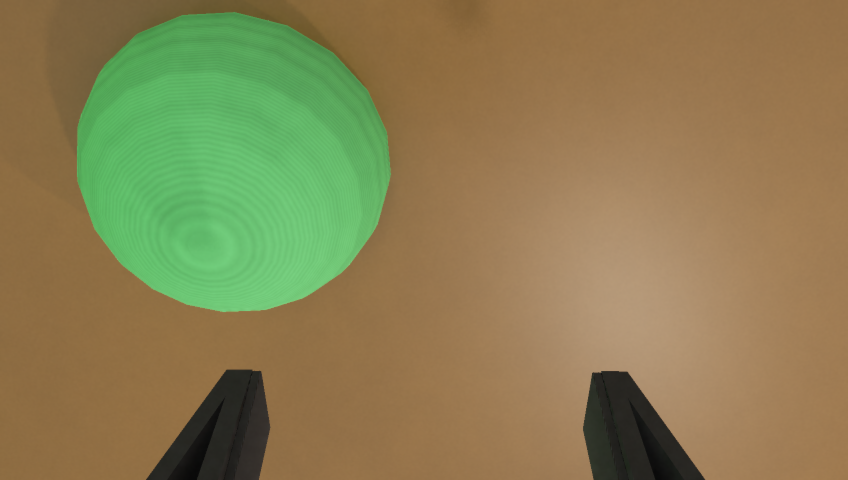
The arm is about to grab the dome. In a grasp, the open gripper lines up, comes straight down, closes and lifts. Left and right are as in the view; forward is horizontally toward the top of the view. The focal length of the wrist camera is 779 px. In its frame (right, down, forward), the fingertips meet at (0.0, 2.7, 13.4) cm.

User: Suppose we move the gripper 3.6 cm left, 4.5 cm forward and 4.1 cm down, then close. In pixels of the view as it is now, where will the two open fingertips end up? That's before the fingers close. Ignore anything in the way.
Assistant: (81, 61) and (382, 62)

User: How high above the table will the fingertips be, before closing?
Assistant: 1.7 cm

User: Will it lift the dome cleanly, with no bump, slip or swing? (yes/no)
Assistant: no
